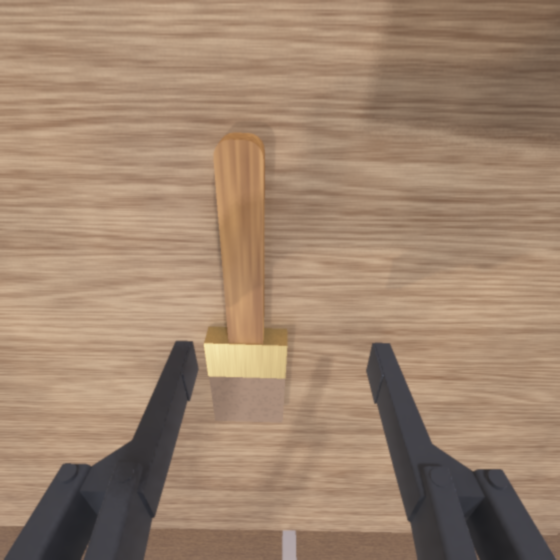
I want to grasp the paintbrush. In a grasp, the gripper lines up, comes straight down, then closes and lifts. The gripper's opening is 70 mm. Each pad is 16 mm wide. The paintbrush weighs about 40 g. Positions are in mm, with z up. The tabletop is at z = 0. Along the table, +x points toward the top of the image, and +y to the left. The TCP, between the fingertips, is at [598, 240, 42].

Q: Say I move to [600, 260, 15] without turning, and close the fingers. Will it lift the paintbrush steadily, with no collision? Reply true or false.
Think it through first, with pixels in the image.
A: Open fingertips: [166, 307] and [315, 309]
Their height above the table: 15 mm
Way in: clear.
Between the pads: nothing. They close 3 mm short of it.
Answer: false

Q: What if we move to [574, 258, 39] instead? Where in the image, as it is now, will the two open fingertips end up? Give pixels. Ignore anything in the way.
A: [166, 385] and [320, 387]

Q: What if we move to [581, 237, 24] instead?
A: [215, 351] and [361, 352]
